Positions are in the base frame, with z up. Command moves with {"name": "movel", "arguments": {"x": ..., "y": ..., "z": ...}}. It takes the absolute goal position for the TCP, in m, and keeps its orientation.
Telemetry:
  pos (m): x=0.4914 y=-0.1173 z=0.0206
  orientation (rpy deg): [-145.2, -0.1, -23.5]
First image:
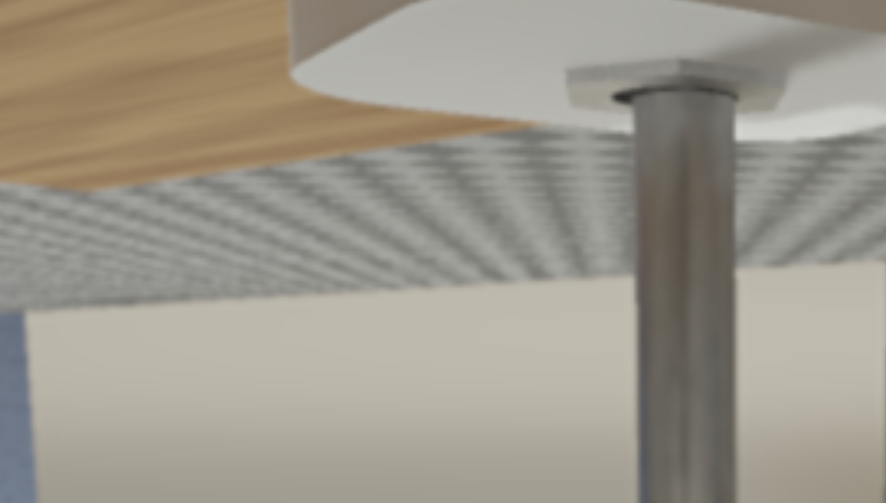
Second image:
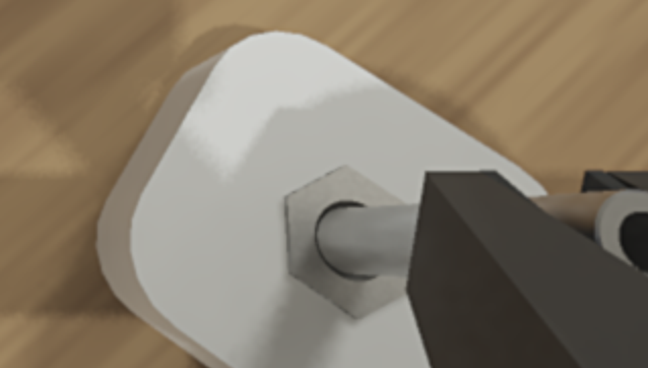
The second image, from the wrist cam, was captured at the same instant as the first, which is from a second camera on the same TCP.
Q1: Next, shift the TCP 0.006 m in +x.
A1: {"name": "movel", "arguments": {"x": 0.4974, "y": -0.1173, "z": 0.0206}}
